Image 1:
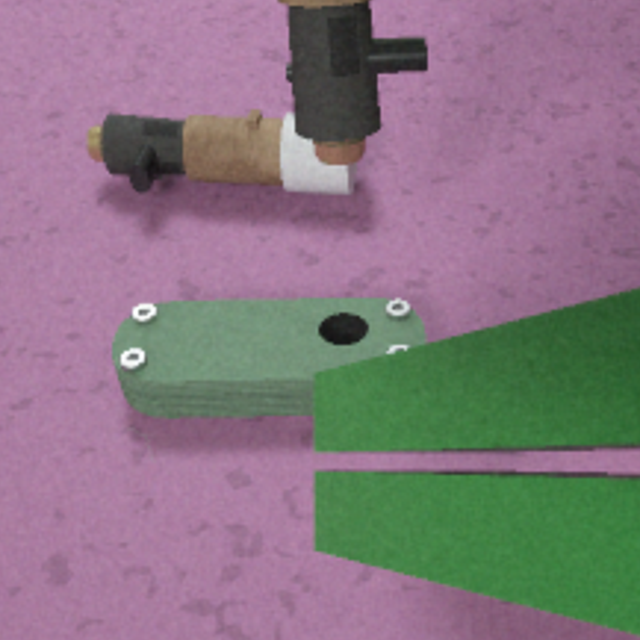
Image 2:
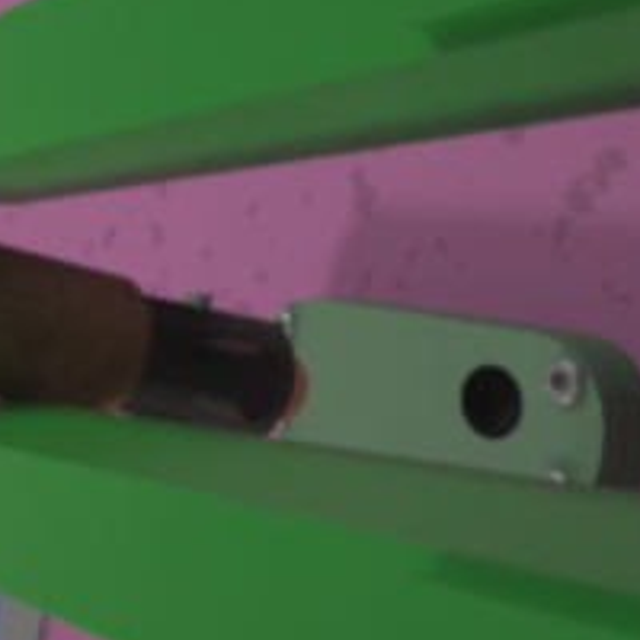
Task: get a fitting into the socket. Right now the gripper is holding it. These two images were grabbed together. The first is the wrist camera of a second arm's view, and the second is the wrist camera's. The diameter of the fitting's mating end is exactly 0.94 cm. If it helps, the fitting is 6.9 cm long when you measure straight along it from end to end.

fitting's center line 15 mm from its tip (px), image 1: [333, 71]
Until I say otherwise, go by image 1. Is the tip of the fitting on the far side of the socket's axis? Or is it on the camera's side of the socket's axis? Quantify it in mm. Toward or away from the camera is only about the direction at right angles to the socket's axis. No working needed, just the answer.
3.1 mm to the far side
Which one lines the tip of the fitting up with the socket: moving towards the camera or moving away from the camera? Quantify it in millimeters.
3.1 mm towards
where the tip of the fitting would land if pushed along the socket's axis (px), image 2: [499, 380]
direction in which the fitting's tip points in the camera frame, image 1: [0.04, 0.81, 0.58]
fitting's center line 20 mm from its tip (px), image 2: [154, 358]
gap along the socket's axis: 37.5 mm
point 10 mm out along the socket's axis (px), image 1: [341, 290]
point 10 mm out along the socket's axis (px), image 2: [438, 404]
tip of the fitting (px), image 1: [340, 158]
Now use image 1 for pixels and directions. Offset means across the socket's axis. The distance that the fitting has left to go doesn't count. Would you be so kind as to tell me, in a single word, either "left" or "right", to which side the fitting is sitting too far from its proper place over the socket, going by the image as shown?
right
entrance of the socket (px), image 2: [490, 402]
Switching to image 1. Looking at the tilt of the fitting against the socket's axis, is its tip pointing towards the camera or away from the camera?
towards
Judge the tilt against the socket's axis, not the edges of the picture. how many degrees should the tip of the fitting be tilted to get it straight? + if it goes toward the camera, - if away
-12°
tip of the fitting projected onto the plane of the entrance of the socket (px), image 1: [348, 319]
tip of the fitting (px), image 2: [285, 389]
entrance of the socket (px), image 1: [343, 328]
